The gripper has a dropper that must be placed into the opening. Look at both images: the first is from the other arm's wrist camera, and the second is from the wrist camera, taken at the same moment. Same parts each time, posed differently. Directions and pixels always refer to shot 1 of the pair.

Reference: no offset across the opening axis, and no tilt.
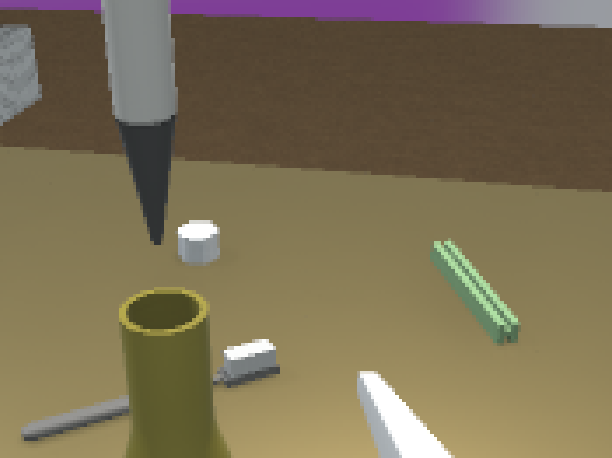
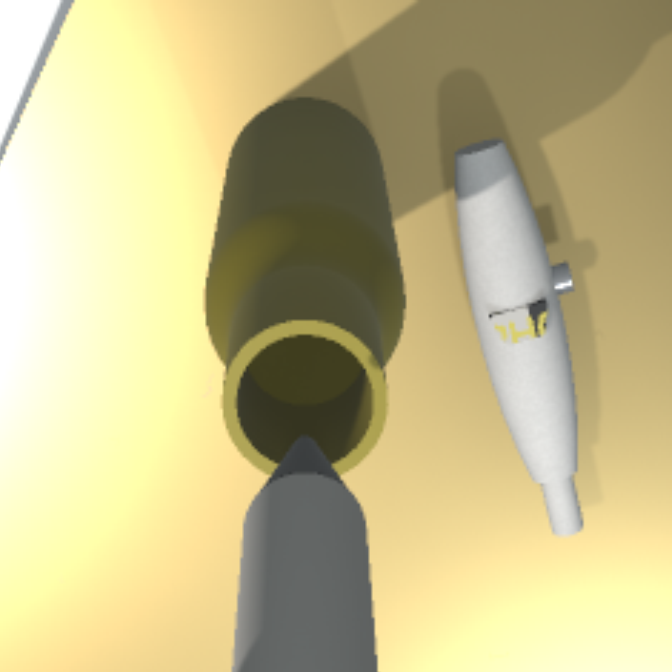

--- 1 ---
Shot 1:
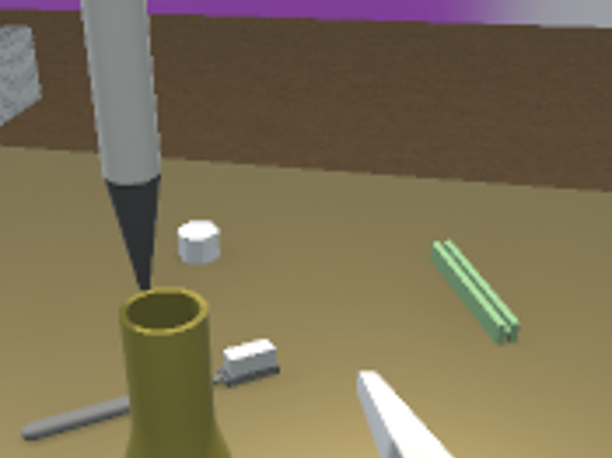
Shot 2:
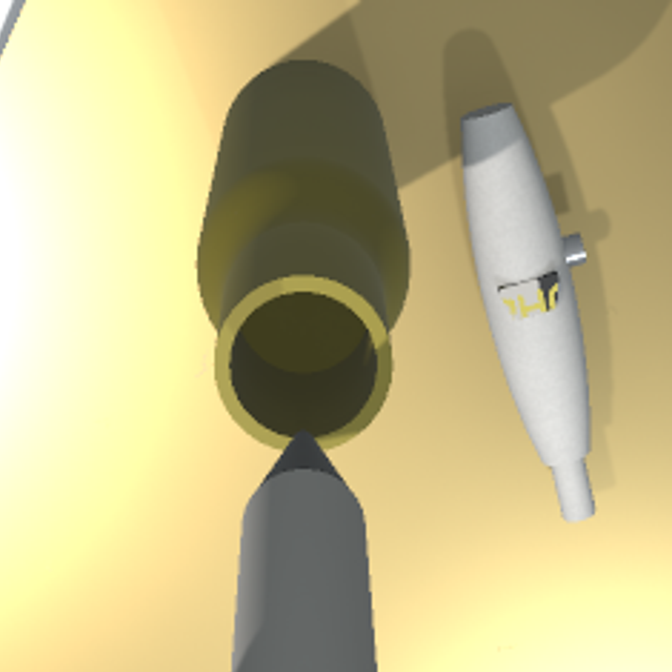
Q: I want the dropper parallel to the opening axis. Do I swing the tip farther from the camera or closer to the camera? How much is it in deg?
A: 0°
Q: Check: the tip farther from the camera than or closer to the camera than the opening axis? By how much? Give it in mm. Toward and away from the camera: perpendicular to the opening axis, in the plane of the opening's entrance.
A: Farther, 6.6 mm
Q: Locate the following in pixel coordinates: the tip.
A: (144, 288)
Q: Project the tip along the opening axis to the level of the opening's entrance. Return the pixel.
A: (145, 295)
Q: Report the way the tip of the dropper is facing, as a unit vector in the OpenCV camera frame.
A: [0.04, 0.86, 0.51]
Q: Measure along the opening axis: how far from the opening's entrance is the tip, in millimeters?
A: 1.7 mm

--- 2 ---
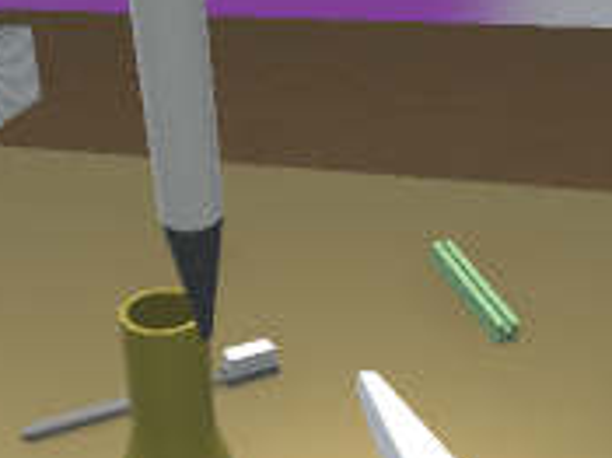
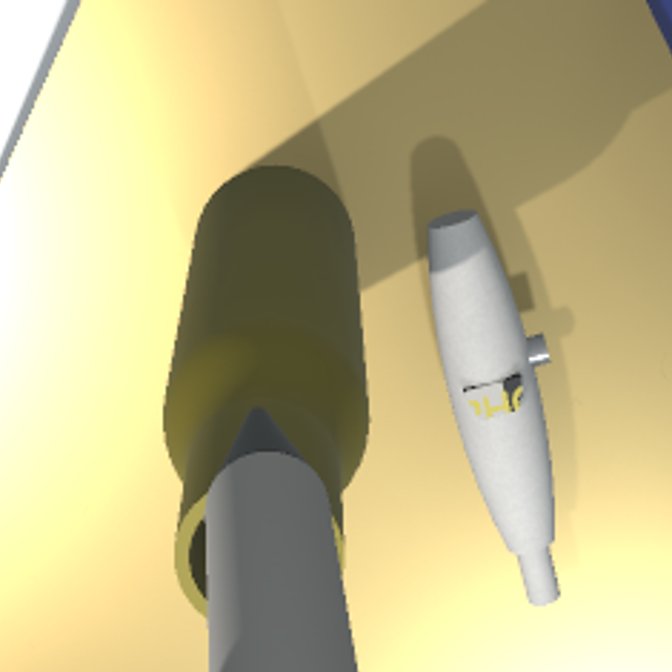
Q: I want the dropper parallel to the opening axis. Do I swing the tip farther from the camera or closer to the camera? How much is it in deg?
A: Closer, 1°
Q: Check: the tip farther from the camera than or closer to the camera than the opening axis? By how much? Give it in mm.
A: Closer, 14.4 mm
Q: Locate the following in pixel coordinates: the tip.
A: (206, 337)
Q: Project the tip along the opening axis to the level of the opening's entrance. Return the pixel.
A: (206, 344)
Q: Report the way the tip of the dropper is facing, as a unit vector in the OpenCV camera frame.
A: [0.08, 0.84, 0.54]
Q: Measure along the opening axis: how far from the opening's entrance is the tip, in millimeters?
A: 1.5 mm
